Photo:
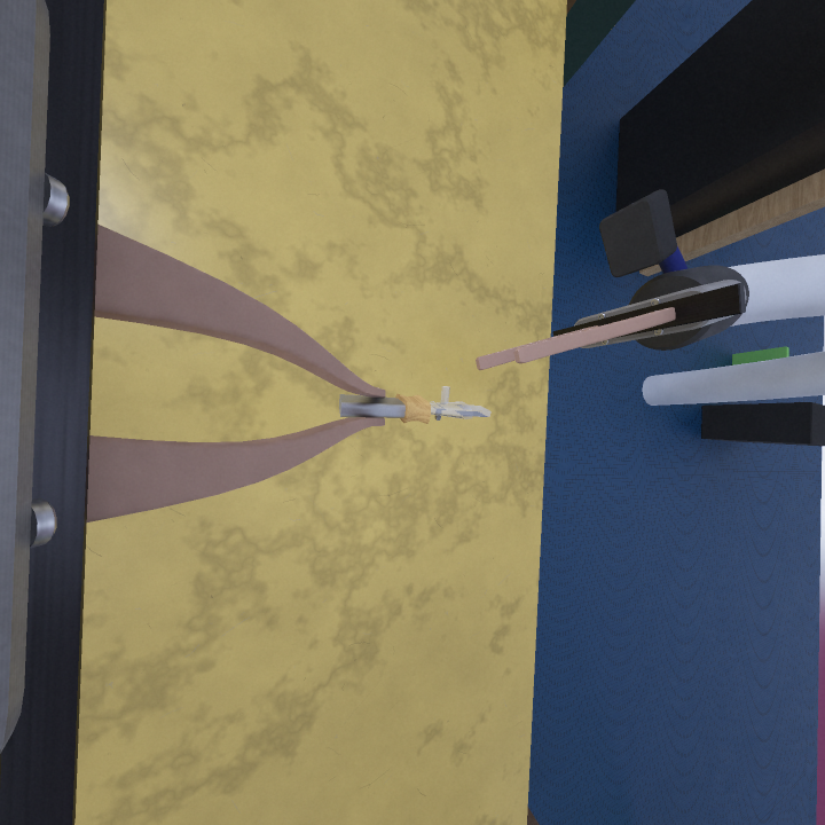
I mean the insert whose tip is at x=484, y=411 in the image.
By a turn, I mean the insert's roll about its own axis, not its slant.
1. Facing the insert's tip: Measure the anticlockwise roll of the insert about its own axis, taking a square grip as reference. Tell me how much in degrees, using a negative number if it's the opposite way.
15.5
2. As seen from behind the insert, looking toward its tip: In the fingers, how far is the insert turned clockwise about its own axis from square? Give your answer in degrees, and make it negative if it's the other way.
15.5
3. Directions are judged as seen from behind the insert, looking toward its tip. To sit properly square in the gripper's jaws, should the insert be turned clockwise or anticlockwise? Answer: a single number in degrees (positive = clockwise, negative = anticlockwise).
-15.5
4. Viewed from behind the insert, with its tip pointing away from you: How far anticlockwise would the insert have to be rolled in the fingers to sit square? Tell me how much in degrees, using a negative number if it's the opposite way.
15.5
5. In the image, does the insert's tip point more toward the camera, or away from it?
Away
